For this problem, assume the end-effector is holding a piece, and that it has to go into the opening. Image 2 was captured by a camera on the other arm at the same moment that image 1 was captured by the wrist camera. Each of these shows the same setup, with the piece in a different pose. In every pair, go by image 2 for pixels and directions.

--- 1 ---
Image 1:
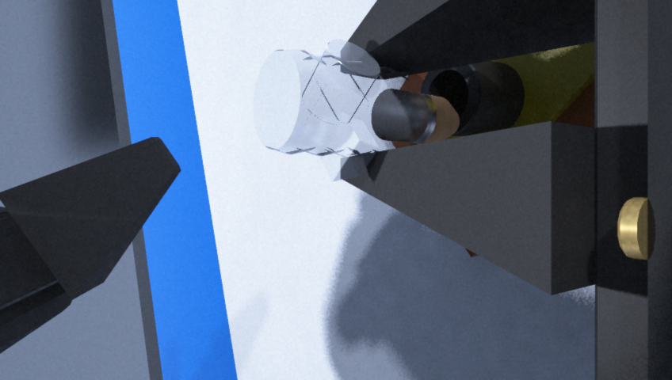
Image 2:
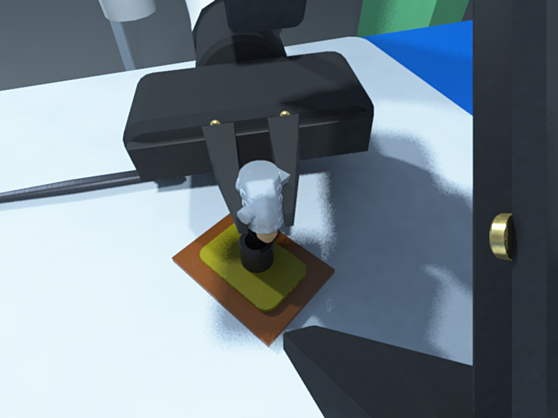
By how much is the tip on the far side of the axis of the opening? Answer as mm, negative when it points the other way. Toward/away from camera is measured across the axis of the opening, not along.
0.9
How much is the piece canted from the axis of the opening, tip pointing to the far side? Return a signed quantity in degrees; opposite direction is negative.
0
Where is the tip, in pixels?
(267, 238)

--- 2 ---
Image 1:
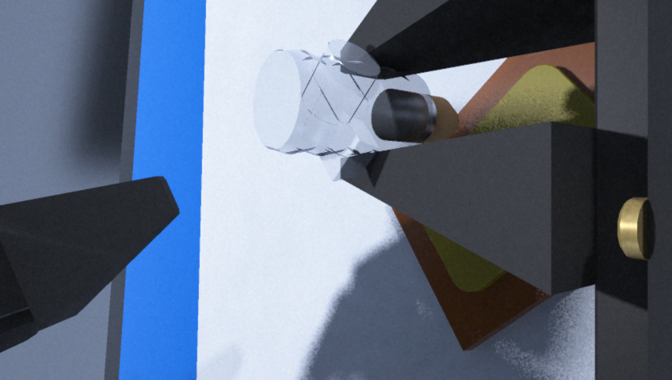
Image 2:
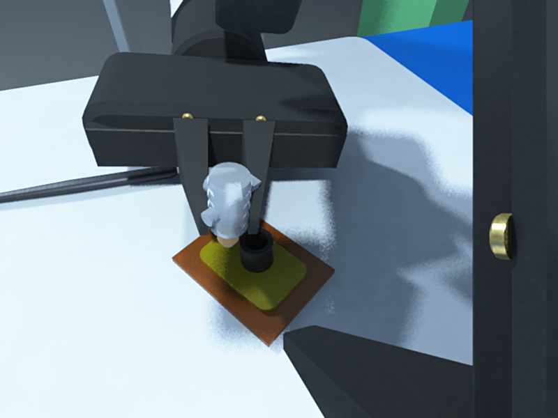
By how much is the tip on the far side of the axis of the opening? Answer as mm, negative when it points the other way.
-1.5
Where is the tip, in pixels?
(227, 242)

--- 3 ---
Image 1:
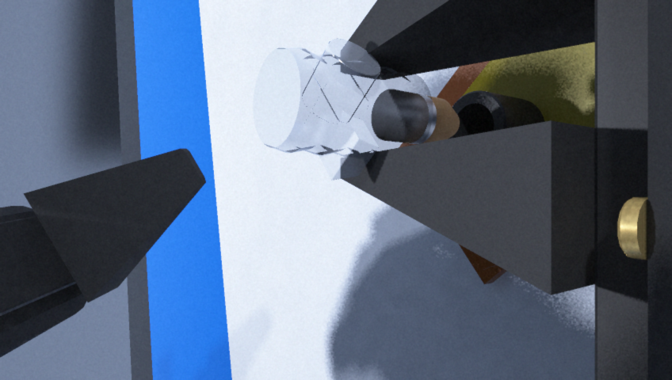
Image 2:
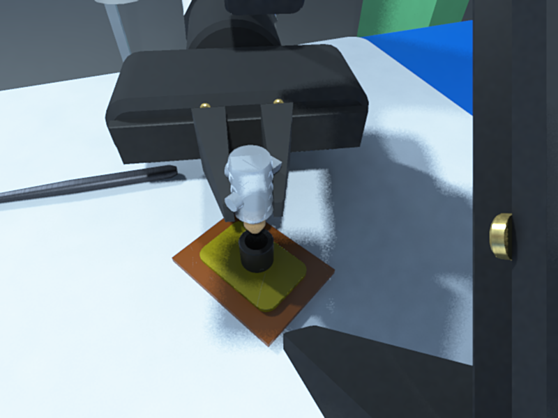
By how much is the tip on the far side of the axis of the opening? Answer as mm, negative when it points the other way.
0.5
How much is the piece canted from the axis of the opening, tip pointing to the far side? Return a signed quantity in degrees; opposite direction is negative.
0
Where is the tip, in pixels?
(255, 228)

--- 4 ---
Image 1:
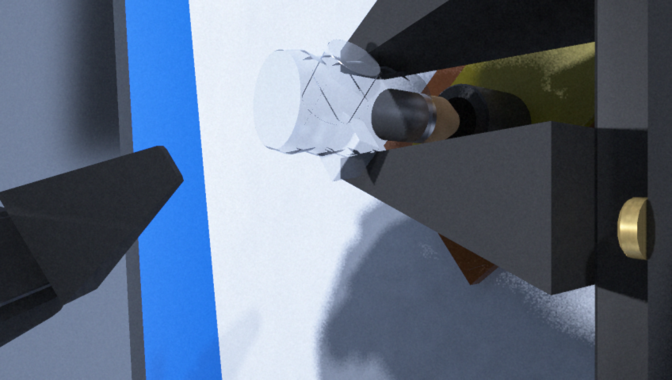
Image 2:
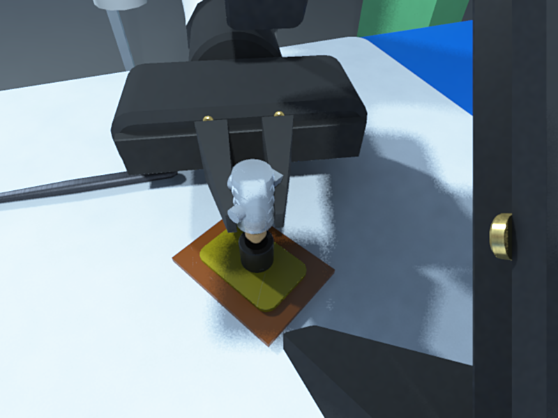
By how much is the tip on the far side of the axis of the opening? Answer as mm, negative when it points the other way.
0.0
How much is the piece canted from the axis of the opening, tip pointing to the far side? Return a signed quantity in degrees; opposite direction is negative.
0
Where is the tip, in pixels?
(256, 238)

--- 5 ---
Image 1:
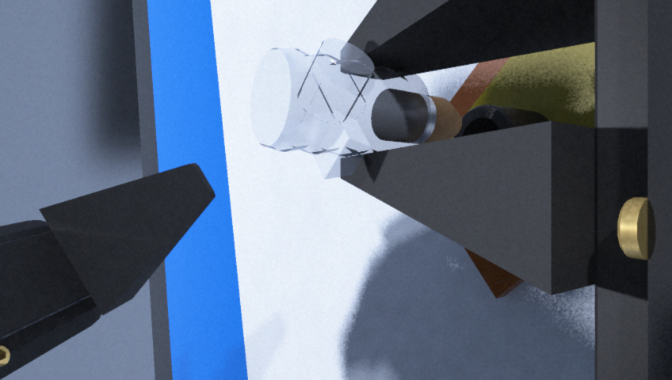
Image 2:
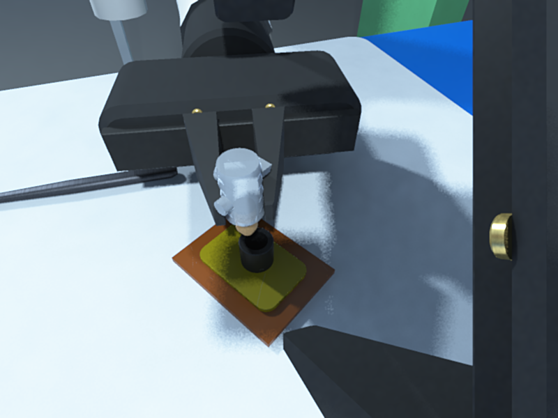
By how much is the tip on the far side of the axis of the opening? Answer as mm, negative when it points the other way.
-0.5
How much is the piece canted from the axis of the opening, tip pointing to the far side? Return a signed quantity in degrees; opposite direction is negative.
1
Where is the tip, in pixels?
(247, 230)

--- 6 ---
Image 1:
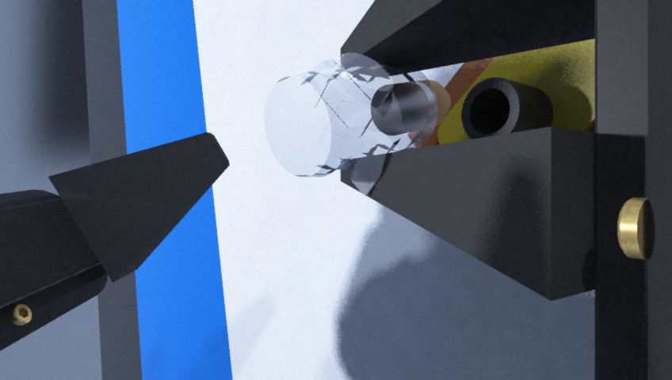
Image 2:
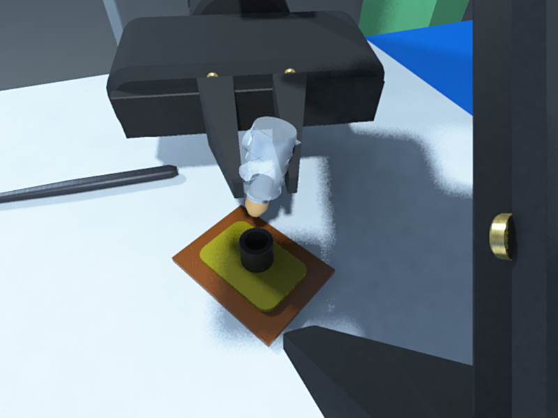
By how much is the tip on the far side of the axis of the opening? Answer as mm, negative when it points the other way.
0.5
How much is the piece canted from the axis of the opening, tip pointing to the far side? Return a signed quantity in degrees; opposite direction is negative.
-6
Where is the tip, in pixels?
(254, 212)
